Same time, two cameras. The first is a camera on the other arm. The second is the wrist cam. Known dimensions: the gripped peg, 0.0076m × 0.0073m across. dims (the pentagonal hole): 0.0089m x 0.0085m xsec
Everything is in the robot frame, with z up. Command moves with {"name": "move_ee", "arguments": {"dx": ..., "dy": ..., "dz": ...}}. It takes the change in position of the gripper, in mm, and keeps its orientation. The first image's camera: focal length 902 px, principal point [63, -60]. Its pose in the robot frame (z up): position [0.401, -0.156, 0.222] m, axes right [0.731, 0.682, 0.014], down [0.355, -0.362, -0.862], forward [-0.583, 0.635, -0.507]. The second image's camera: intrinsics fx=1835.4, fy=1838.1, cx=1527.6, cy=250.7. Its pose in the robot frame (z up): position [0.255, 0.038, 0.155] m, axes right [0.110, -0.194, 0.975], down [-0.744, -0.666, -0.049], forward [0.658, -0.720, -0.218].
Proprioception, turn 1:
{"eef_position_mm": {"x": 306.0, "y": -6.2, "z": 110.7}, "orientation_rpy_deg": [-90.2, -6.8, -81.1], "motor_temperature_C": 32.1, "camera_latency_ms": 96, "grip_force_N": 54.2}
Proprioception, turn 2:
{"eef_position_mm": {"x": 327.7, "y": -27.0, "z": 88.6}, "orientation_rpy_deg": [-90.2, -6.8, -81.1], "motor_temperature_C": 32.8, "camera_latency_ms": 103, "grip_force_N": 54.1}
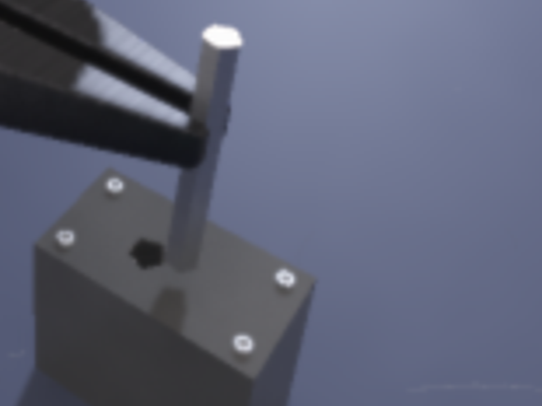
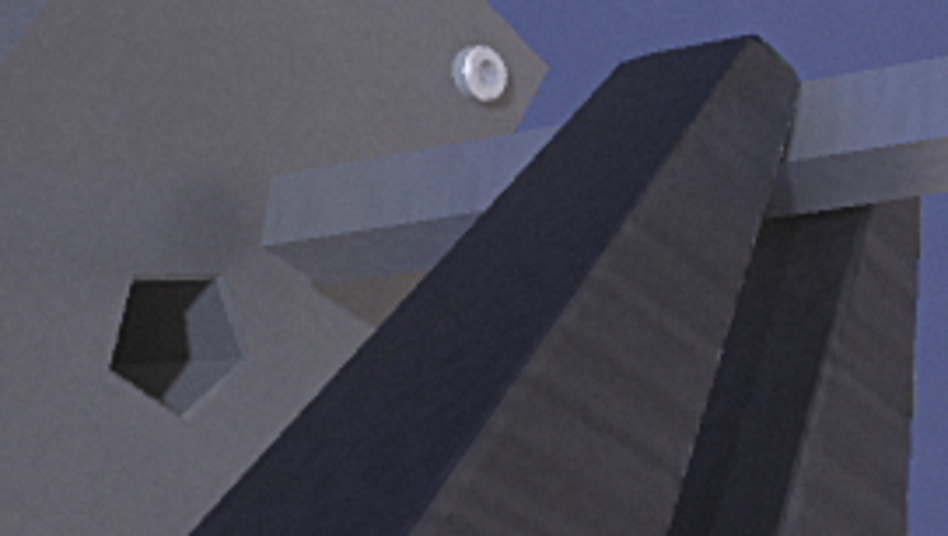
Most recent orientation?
[-90.2, -6.8, -81.1]
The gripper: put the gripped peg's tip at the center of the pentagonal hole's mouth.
{"name": "move_ee", "arguments": {"dx": -9.2, "dy": -0.5, "dz": -4.3}}
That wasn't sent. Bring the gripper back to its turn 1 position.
{"name": "move_ee", "arguments": {"dx": -21.7, "dy": 20.8, "dz": 22.1}}
